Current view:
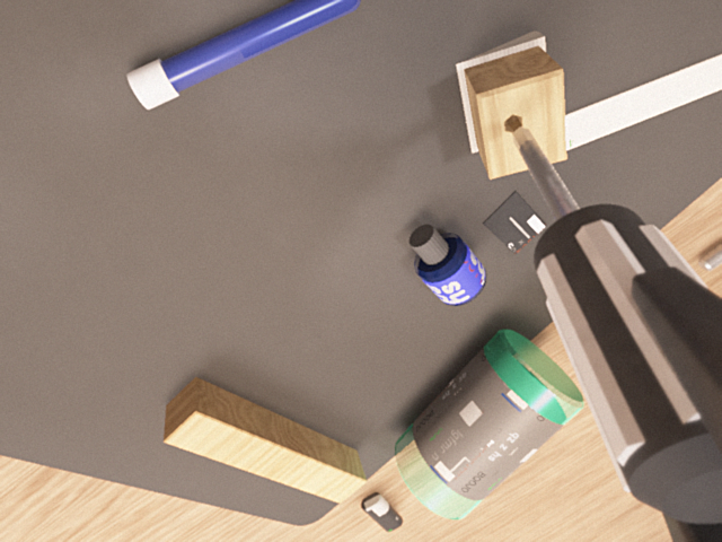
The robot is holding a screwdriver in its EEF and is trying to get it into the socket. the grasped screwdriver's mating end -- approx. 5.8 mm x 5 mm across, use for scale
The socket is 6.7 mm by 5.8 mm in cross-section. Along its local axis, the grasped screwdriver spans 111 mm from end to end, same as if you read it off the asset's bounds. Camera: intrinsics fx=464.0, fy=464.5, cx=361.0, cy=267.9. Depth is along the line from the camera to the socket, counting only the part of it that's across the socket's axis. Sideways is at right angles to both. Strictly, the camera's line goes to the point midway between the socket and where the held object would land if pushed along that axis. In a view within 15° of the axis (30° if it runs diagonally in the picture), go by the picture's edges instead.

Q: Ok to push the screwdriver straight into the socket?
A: Yes. It's lined up and straight, so slide it straight in.
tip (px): [520, 135]
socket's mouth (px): [513, 124]
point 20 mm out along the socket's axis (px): [529, 150]
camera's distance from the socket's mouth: 16.8 cm
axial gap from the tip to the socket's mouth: 9.3 mm
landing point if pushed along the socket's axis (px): [513, 123]
